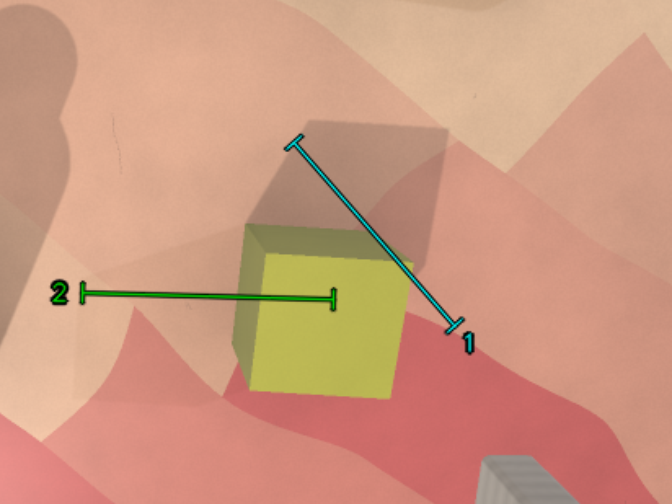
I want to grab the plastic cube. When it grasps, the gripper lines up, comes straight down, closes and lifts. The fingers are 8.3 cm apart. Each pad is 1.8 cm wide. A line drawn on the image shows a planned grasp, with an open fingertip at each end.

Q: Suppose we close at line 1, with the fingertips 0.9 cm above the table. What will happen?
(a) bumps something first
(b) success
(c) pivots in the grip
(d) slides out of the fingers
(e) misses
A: d
